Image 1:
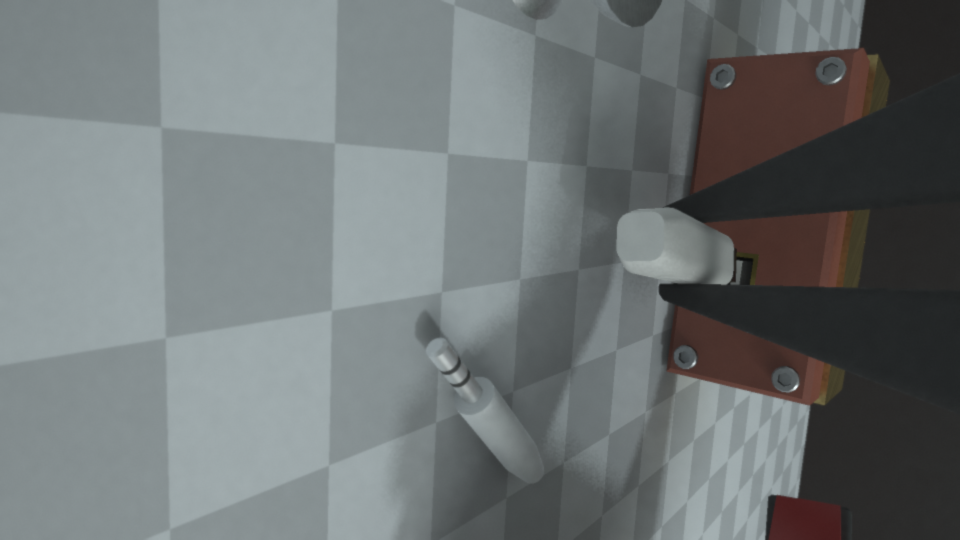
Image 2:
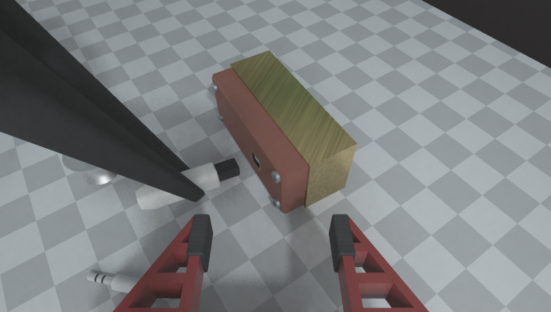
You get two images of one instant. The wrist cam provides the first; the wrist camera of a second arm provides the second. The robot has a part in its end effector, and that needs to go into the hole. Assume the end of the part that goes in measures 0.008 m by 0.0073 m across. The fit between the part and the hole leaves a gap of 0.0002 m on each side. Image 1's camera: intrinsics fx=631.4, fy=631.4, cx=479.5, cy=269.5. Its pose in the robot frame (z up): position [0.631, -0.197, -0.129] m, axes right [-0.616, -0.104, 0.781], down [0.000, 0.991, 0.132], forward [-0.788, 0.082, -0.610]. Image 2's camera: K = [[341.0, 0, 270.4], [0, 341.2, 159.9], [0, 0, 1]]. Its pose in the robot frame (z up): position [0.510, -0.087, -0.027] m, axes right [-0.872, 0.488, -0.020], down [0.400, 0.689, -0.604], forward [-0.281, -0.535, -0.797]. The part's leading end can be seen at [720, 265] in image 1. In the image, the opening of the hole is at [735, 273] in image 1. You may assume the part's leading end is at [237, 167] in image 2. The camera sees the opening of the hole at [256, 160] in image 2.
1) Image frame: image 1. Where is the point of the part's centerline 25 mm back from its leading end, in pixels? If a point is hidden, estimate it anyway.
[689, 254]
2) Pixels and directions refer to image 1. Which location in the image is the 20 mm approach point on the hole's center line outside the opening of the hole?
[709, 273]
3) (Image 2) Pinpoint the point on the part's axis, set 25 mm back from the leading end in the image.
[192, 182]
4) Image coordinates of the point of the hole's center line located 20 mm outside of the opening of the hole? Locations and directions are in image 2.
[222, 175]
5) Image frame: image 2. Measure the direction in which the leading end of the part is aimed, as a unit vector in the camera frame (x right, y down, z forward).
[0.91, -0.31, 0.26]
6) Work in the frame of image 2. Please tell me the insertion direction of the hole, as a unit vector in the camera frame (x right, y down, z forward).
[0.87, -0.40, 0.28]
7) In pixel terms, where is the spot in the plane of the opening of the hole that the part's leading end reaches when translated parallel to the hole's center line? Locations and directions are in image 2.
[254, 159]
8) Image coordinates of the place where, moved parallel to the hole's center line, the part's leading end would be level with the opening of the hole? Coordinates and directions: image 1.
[733, 265]
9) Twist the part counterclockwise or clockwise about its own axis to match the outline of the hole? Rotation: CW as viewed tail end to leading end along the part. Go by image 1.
clockwise
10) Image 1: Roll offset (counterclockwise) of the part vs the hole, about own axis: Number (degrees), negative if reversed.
8
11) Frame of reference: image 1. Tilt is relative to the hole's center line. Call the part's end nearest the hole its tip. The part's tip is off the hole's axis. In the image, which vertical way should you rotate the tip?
Up
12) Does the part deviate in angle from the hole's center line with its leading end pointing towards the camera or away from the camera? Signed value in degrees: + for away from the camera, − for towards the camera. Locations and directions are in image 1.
3
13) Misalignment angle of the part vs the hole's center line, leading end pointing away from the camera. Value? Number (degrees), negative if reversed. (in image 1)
3
